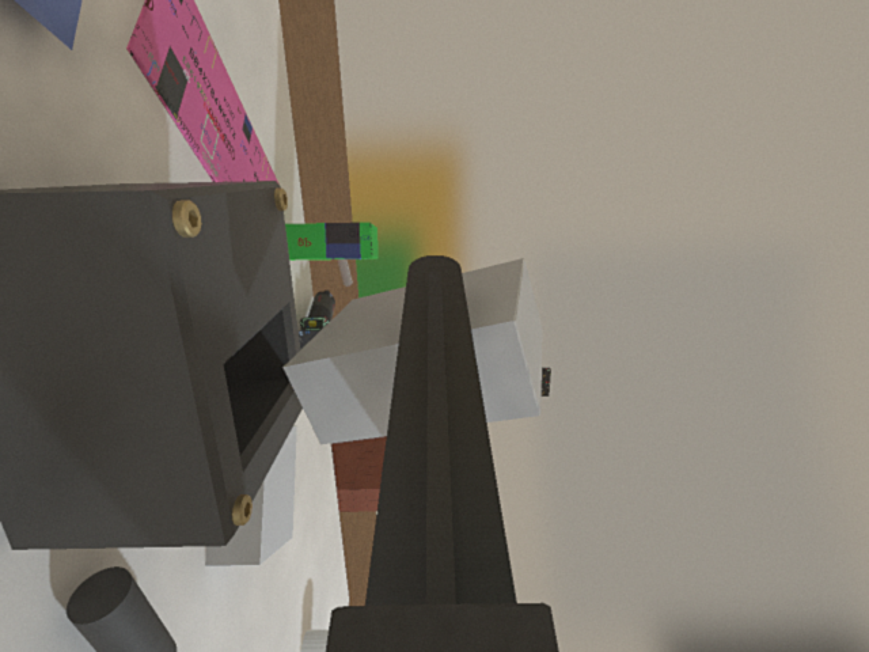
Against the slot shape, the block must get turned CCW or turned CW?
CW
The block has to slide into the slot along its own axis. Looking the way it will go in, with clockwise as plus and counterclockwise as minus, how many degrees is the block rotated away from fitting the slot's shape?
-3.9°
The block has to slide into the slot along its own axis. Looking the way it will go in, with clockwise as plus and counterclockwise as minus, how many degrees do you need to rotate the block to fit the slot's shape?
+3.9°
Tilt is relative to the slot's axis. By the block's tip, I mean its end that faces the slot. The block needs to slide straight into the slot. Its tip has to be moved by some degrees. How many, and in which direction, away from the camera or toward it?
19.4 degrees, toward the camera.
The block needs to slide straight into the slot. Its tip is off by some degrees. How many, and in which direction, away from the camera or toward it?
19.4 degrees, away from the camera.
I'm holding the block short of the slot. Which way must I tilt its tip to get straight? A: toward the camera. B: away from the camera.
A
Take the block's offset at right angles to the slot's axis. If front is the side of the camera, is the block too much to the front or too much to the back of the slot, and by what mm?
Too much to the back, 1.9 mm.
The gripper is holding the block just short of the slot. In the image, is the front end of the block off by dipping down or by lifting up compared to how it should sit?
down
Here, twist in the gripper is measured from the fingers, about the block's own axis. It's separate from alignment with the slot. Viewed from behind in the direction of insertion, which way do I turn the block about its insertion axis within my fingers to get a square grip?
Anticlockwise
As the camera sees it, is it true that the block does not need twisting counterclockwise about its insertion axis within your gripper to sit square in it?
No
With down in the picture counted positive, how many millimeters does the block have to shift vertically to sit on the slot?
2.8 mm
